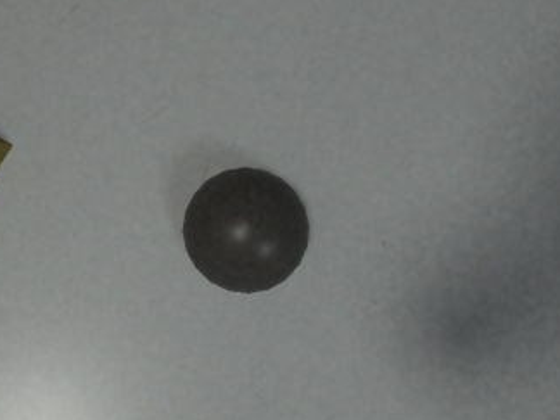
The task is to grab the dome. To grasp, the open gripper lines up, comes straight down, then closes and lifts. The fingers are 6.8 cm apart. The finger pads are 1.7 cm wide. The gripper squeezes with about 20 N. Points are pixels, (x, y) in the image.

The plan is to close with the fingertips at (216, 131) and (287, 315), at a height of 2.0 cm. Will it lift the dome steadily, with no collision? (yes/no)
no
